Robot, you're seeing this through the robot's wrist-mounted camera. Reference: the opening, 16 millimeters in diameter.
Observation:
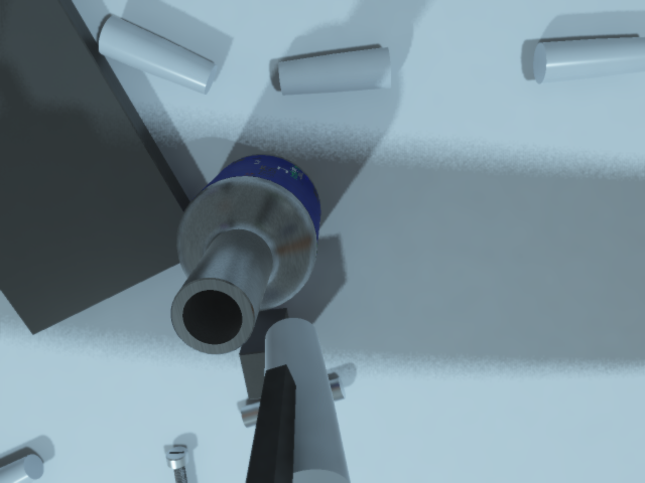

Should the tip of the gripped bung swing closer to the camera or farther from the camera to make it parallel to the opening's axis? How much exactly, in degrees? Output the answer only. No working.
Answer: 11° farther
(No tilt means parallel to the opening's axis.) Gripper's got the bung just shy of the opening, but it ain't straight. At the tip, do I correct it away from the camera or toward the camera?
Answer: Away
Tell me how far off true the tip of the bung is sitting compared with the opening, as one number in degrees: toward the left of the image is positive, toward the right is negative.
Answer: 12°
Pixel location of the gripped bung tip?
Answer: (291, 338)
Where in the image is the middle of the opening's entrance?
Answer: (212, 317)
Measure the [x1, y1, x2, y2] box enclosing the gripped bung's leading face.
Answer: [265, 317, 317, 357]
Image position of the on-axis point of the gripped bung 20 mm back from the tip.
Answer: (298, 398)
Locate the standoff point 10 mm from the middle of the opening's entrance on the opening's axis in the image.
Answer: (204, 334)
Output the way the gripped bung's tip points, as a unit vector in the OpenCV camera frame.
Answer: [-0.12, -0.52, 0.84]
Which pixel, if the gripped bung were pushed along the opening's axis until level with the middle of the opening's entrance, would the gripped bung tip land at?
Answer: (294, 321)
